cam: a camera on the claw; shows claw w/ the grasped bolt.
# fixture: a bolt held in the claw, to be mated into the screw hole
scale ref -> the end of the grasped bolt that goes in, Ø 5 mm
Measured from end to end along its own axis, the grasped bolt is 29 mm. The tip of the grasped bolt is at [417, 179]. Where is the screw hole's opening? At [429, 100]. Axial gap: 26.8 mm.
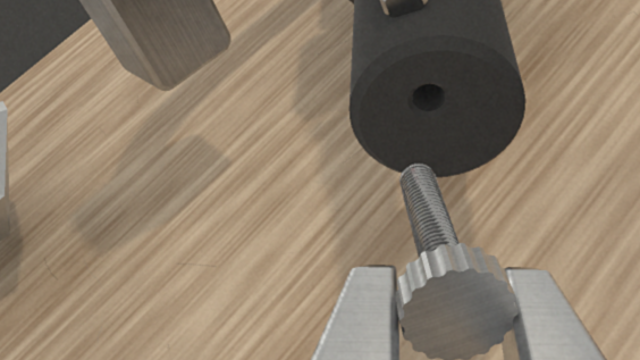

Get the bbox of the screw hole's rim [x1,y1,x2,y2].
[412, 86, 445, 113]
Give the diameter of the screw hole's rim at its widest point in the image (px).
34
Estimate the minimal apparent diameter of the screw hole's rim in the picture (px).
27
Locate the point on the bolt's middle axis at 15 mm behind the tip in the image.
[436, 241]
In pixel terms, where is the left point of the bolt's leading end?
[399, 181]
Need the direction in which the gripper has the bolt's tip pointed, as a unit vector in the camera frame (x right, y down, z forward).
[-0.10, -0.49, 0.86]
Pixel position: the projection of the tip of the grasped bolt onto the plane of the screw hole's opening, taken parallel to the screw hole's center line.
[410, 68]
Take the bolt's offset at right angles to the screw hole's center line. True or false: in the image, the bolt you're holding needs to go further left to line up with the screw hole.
False
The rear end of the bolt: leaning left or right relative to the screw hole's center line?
Right
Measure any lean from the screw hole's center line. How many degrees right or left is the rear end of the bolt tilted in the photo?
7° right.
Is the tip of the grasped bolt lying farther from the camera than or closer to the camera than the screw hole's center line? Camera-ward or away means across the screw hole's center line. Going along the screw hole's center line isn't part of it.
Closer
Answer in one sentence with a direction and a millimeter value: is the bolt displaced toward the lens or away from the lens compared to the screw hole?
It is displaced 7 mm toward the lens.
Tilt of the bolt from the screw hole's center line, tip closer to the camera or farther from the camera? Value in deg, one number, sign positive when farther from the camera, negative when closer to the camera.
12
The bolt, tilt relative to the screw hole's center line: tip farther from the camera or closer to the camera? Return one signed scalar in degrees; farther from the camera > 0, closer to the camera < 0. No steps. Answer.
12
